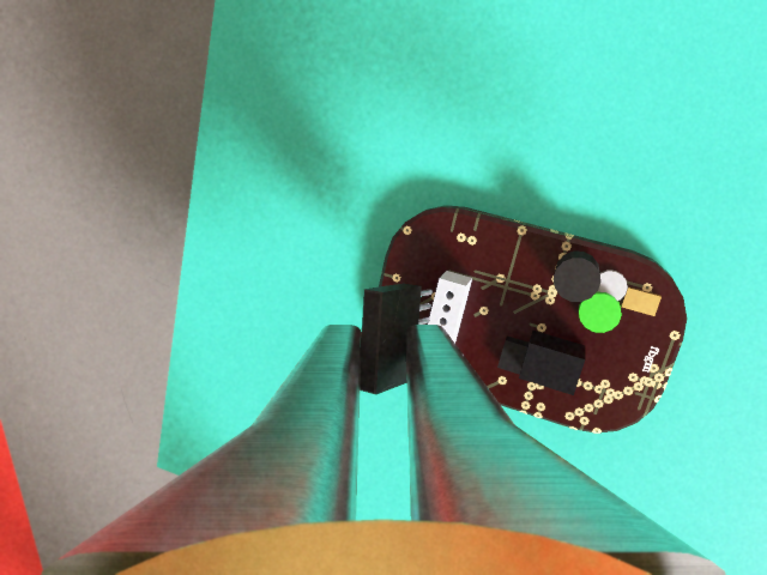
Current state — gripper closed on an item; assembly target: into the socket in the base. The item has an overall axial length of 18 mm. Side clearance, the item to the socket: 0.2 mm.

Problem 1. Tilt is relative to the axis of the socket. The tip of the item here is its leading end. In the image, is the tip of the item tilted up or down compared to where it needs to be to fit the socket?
down
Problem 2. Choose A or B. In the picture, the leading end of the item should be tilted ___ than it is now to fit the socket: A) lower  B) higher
B
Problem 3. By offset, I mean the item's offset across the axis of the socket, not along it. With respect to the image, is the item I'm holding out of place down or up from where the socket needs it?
up
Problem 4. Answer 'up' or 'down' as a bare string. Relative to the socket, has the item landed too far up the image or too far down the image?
up
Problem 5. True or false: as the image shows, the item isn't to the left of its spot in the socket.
False
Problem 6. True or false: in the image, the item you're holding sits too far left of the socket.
True
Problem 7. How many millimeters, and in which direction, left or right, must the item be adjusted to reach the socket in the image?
2 mm, right
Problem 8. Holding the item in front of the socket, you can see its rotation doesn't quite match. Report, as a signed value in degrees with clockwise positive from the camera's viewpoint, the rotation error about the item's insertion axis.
-12 degrees
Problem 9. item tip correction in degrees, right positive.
-17
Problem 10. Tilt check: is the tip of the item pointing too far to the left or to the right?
right
